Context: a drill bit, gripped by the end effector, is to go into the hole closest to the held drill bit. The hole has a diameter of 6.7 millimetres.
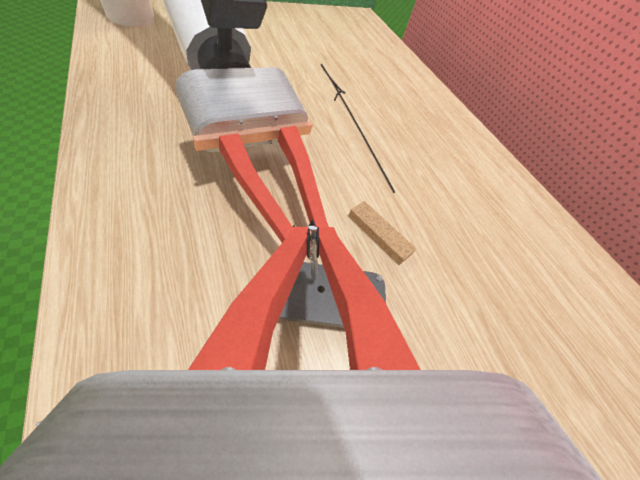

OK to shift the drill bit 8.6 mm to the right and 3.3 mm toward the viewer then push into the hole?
No. Tilt the drill bit's tail end 8.3 deg to the right and 5.4 deg away from the viewer, pivoting on its leading end. Then make that move, and push it straight in.
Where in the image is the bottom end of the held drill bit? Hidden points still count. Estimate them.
(314, 277)
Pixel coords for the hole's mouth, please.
(321, 289)
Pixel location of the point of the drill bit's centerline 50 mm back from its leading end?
(313, 248)
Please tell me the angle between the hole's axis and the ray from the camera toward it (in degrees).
25.1 deg
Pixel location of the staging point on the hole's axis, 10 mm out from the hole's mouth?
(323, 284)
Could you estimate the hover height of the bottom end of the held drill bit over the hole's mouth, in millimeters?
9.2 mm
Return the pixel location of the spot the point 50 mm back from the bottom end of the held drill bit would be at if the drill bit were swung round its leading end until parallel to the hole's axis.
(325, 246)
